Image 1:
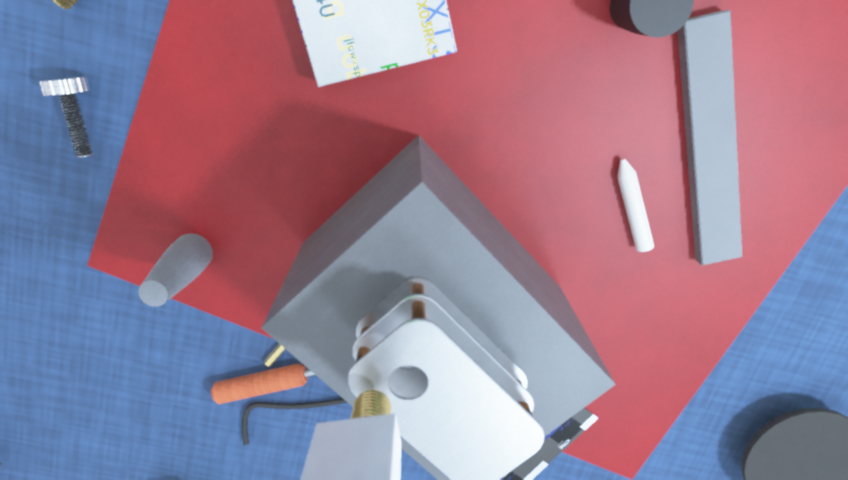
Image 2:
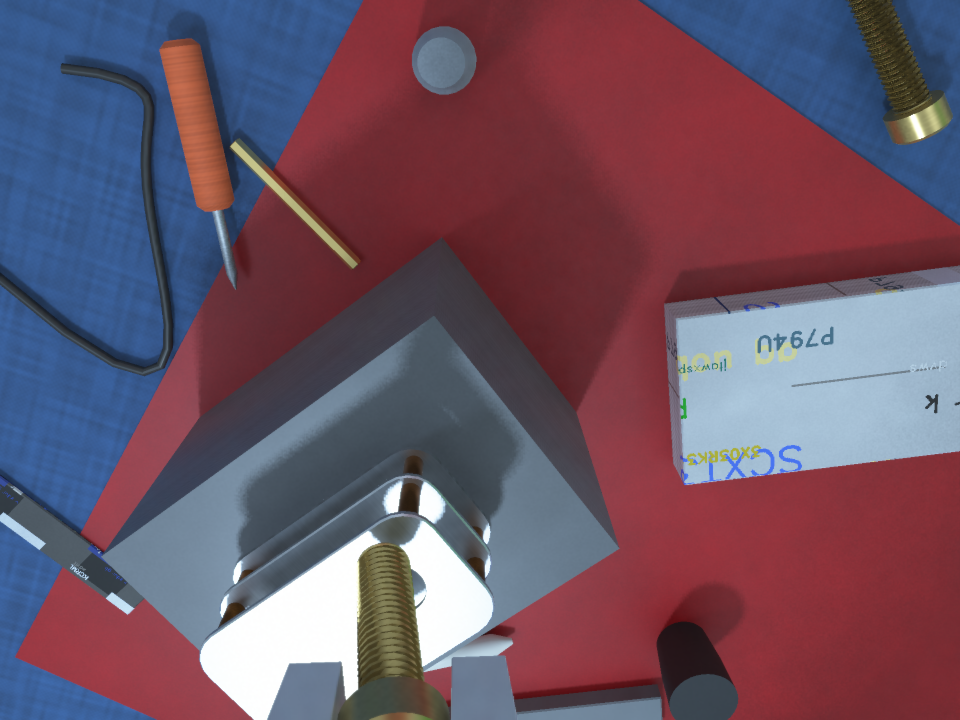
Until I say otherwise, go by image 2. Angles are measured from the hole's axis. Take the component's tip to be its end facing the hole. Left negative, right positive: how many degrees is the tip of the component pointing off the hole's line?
-7°
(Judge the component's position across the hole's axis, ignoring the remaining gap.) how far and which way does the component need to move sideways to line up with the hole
4 mm right
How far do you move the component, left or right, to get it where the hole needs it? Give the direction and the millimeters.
4 mm right
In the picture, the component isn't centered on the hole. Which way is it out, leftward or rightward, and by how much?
Leftward, 4 mm
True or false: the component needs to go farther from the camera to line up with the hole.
True
